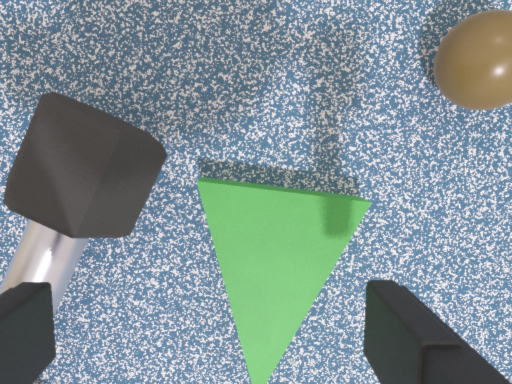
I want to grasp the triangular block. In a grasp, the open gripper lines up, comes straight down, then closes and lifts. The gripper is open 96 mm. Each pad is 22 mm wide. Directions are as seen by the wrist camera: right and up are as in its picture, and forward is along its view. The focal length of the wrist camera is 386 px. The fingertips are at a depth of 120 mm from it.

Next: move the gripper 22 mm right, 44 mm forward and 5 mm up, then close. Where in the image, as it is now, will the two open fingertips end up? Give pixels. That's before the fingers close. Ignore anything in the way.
[162, 272] and [387, 271]

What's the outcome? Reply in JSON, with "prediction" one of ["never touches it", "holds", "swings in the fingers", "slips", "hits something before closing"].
{"prediction": "never touches it"}
